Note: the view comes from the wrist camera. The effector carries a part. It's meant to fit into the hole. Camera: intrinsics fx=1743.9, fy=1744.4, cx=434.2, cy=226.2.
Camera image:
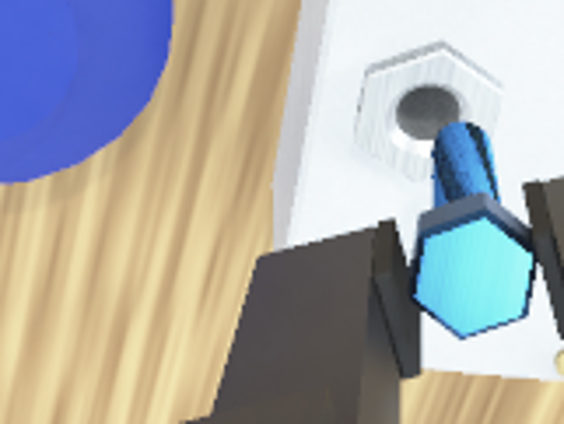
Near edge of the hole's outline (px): (424, 91)
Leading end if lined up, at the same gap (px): (435, 168)
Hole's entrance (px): (428, 119)
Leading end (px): (461, 149)
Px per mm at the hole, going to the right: 7.3
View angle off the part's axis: 14°
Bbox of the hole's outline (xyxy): [396, 91, 461, 146]
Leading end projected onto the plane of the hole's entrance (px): (453, 101)
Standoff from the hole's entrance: 1.2 cm
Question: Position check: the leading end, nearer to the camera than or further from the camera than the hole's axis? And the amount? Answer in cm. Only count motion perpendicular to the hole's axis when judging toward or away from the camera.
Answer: Nearer, 0.2 cm
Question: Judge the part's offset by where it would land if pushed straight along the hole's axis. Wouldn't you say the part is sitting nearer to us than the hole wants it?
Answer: Yes
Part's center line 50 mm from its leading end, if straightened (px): (505, 408)
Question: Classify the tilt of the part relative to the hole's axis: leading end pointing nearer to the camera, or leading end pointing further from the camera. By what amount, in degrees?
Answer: Further, 20°
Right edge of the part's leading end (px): (490, 145)
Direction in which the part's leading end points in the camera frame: [-0.01, -0.28, 0.96]
